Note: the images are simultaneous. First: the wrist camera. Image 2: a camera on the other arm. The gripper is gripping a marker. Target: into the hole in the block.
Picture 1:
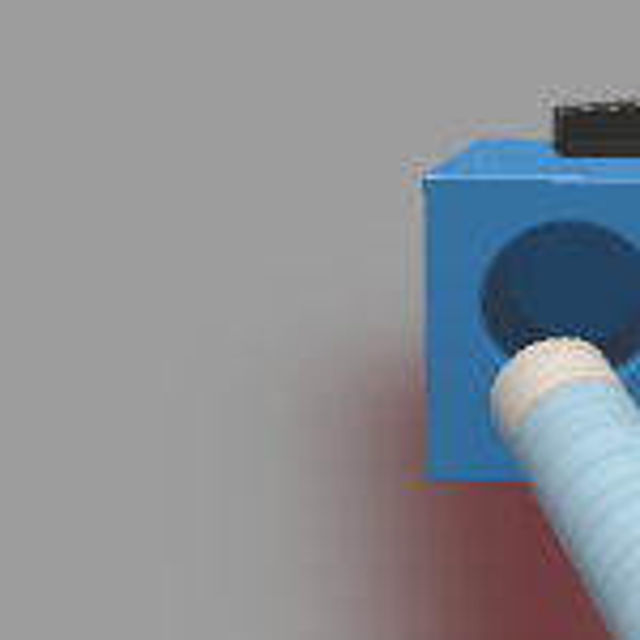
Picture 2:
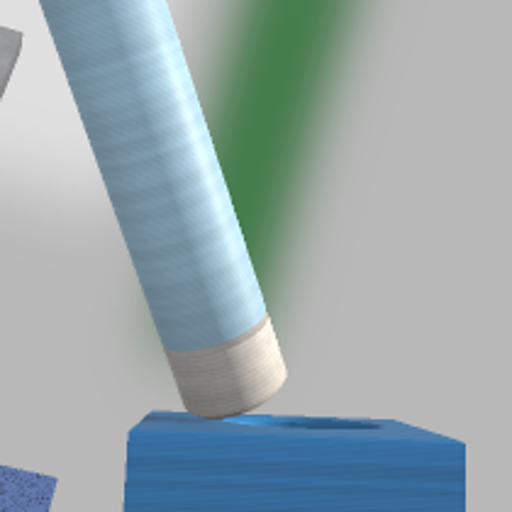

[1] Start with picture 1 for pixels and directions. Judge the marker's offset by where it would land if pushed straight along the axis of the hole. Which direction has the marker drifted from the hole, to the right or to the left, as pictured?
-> It has drifted to the left.
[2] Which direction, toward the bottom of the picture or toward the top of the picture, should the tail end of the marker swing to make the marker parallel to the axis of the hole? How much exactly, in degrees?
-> up, 21 degrees
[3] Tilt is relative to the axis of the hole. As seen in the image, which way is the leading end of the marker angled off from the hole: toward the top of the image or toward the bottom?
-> top
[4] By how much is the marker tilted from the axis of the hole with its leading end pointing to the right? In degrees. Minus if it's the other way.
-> -22
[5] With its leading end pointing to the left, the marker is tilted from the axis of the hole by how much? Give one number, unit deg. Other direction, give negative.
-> +22
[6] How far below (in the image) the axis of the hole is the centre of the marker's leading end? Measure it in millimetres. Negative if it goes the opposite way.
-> +8.7
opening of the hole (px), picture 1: [569, 308]
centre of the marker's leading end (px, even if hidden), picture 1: [548, 387]
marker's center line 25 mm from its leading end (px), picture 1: [625, 512]
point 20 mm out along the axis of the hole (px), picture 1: [557, 341]
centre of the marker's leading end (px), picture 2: [237, 394]
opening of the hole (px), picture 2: [303, 422]
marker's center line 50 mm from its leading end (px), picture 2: [114, 33]
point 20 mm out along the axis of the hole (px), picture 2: [307, 271]
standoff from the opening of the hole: 3.3 mm
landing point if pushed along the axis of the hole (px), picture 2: [236, 419]
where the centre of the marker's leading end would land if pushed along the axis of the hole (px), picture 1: [550, 380]
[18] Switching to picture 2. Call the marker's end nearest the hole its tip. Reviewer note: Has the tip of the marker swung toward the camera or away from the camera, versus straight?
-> The tip has swung 25° away from the camera.
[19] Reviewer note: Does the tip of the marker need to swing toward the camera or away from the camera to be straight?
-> The tip needs to swing 25° toward the camera.
